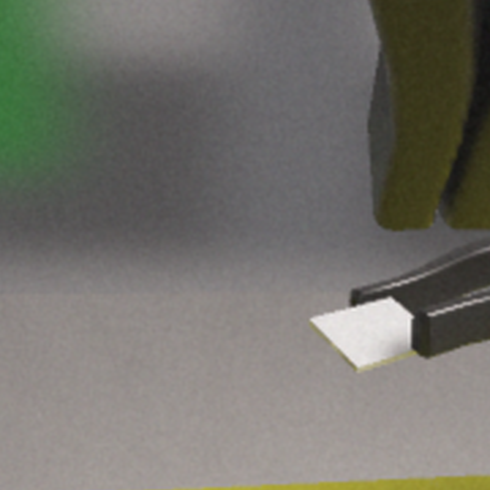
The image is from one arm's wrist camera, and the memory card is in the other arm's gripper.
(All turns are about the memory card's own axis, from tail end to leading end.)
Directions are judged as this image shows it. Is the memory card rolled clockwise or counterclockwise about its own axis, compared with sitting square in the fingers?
Clockwise
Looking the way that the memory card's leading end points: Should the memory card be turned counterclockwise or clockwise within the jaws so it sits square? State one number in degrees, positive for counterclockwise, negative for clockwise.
-20.0
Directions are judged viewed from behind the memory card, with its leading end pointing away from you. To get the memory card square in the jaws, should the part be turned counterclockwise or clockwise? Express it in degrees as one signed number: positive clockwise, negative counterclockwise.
20.0
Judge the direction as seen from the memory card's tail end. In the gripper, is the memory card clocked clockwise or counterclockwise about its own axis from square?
Counterclockwise
